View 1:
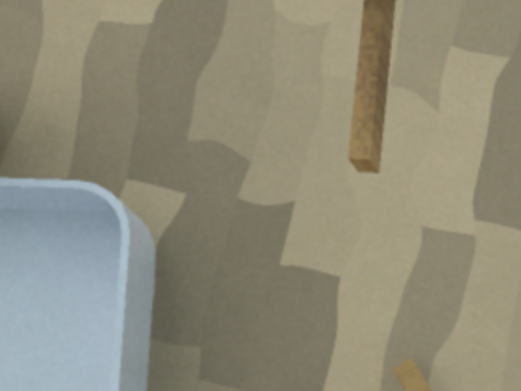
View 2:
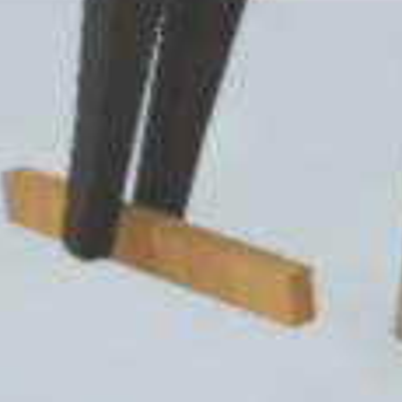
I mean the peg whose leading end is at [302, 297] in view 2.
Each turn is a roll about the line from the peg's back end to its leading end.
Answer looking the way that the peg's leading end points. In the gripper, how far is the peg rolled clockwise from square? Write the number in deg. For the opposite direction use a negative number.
+16.3
